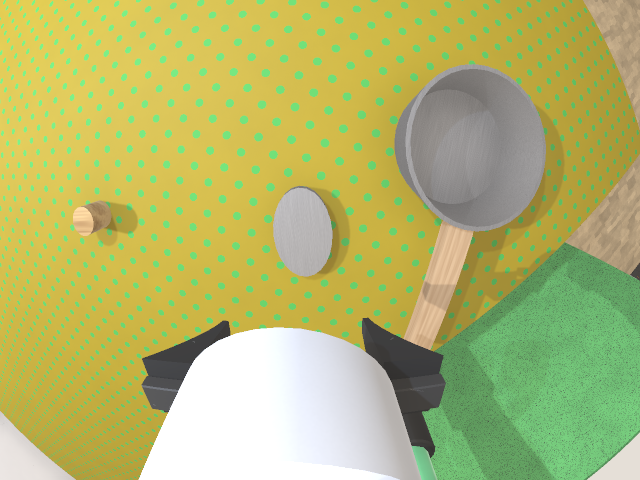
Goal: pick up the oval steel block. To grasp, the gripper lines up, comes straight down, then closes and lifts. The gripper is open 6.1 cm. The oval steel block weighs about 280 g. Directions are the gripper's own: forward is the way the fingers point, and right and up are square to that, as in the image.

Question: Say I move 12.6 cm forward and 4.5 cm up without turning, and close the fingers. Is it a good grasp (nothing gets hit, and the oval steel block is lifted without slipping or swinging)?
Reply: No.

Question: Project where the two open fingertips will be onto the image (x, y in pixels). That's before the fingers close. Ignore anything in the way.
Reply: (262, 190) and (338, 187)

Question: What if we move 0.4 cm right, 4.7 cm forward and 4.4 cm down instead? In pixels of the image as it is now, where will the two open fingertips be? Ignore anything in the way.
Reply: (262, 344) and (355, 342)

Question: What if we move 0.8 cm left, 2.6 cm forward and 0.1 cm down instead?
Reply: (226, 302) and (339, 300)

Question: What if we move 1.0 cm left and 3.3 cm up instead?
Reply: (197, 261) and (340, 257)

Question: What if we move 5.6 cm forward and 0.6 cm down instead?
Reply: (251, 286) and (348, 284)

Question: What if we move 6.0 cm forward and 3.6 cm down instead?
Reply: (257, 324) and (347, 321)

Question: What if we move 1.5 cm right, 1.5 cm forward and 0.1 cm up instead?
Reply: (264, 309) and (385, 305)

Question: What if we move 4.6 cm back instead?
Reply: (201, 397) and (381, 396)

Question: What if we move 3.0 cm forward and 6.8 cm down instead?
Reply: (257, 388) and (350, 386)
